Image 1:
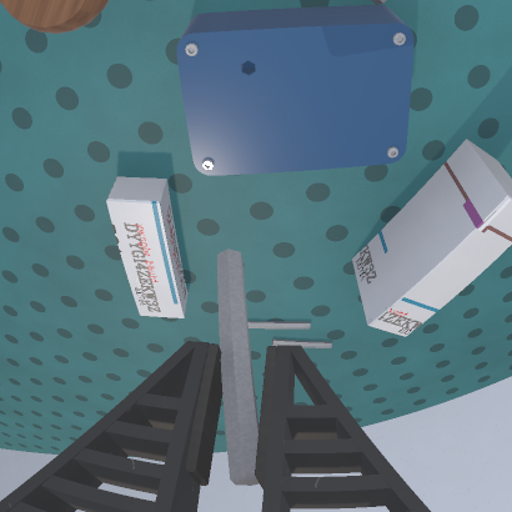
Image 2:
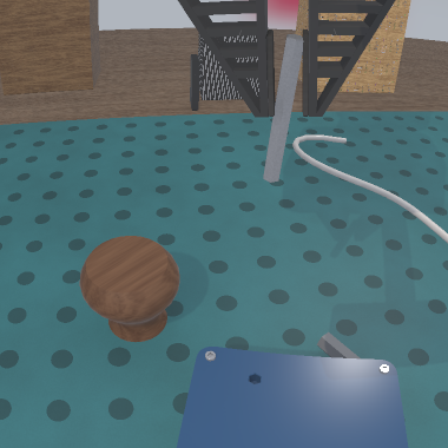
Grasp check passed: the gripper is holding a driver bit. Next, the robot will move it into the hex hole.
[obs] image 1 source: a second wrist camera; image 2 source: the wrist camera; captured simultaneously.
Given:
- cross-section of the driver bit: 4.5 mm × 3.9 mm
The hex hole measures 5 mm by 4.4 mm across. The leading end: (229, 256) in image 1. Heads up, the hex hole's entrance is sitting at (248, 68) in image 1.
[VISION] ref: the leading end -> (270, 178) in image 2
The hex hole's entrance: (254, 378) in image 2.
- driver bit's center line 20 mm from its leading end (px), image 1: (236, 362)
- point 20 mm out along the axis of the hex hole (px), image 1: (245, 93)
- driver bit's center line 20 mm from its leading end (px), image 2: (283, 108)
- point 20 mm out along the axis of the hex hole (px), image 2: (257, 349)
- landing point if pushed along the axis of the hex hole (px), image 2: (255, 373)
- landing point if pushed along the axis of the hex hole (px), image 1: (247, 61)
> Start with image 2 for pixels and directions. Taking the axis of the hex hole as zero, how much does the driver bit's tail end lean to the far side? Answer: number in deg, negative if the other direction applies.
-4
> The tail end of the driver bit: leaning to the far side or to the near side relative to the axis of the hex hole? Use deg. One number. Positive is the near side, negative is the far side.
4
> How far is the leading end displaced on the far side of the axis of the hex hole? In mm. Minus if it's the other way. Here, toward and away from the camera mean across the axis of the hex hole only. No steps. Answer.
2
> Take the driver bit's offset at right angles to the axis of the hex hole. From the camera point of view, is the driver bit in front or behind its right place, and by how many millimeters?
Behind, 2 mm
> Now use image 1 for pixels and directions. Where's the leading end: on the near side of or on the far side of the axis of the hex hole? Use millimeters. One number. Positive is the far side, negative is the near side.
-2
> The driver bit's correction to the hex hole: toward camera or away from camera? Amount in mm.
Away from camera, 2 mm.
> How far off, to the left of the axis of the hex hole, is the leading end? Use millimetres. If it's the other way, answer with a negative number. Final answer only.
1
